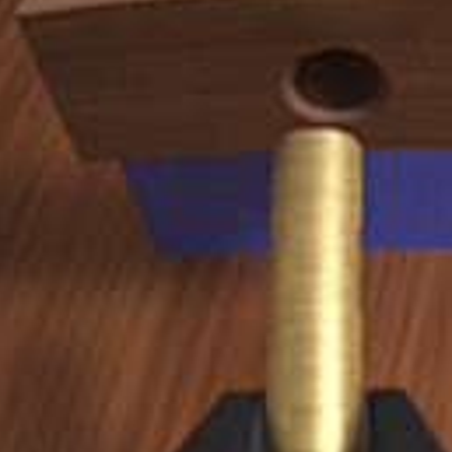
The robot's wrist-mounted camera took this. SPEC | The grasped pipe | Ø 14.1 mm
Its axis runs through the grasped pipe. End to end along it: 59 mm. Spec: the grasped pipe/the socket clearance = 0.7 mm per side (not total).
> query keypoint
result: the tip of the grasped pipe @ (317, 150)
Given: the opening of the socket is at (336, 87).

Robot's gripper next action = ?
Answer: Swing the grasped pipe's rear end 11° toward the camera, pivoting on its tip. Move the grasped pipe 2.6 mm right and 2.1 mm toward the camera. Then slide it straight in.
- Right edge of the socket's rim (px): (382, 89)
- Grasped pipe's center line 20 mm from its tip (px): (314, 264)
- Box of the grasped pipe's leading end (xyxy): [274, 129, 360, 170]
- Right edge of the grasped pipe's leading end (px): (360, 151)
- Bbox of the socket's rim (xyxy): [291, 55, 382, 117]
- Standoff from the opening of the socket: 12.6 mm
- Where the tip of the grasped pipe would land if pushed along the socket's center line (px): (321, 95)
